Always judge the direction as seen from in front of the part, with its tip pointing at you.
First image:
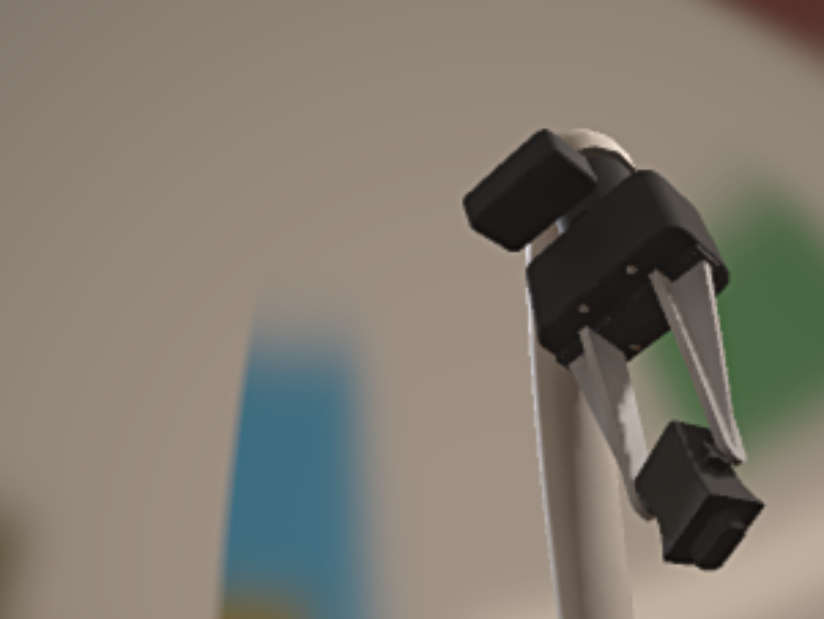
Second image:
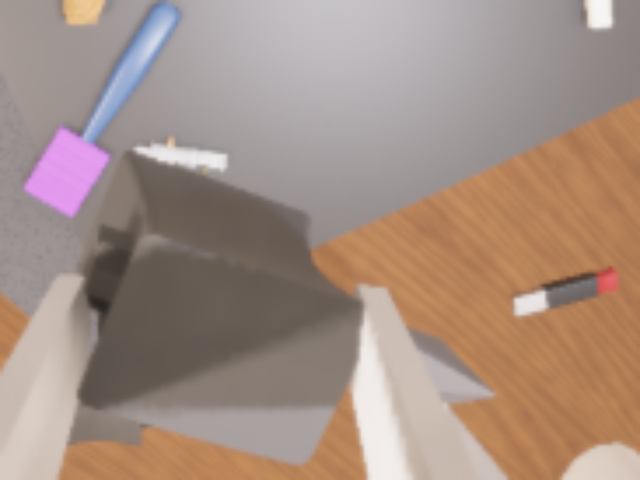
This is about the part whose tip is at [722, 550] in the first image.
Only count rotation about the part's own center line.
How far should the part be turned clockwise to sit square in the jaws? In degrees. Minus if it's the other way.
21

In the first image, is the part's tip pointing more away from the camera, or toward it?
Toward

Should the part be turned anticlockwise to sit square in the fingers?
No
